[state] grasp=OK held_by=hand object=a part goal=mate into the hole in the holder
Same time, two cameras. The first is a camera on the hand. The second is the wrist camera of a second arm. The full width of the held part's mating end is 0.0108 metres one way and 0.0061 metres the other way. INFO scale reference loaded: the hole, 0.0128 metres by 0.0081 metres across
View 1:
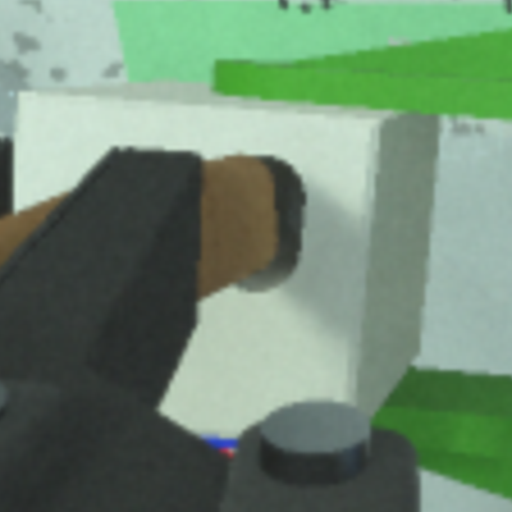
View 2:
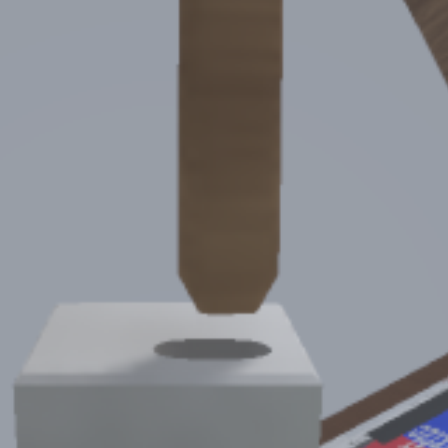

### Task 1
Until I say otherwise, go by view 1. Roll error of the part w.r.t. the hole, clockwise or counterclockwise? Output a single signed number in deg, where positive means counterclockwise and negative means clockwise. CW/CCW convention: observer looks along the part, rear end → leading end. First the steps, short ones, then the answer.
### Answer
Across its leading end, its midline runs from (249, 175) to (255, 246)
Matched to the hole, that would run from (256, 175) to (249, 246)
So it's rolled about 10° counterclockwise
=> 10
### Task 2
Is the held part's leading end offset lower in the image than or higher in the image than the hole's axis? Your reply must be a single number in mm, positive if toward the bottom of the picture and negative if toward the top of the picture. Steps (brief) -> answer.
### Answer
Leading end at (252, 210), hole at (259, 223)
Gap along the axis ≈ 4.2 mm
Pushed straight in, it lands at (262, 206)
Its miss has a component of 17.0 px toward the top of the picture
Scale that way ≈ 10.81 px/mm
Offset = 17.0 / 10.81 = 1.6 mm
=> -1.6
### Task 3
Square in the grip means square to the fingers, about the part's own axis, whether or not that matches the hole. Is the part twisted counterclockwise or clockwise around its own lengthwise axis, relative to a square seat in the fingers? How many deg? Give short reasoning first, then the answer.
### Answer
Across its leading end, its midline runs from (249, 175) to (255, 246)
Square in the fingers, that would run from (256, 175) to (249, 246)
So it's rolled about 10° counterclockwise
=> 10° counterclockwise
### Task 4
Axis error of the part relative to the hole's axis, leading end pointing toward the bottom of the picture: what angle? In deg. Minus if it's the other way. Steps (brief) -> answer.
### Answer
Leading end at (252, 210)
10 mm back along its center line: (222, 221)
If it were straight, that would be at (226, 221)
The difference has a component of 0.5 px toward the top of the picture
At about 11.82 px/mm, that's 0.5 / 11.82 = 0.0 mm
Its rear end leans asin(0.0 / 10) = 0° that way
=> 0
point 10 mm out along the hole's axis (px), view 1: (234, 234)
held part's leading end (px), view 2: (227, 311)
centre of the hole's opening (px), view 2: (212, 348)
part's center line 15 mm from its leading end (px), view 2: (229, 169)
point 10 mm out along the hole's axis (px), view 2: (213, 257)
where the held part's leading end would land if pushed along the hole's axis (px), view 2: (227, 349)
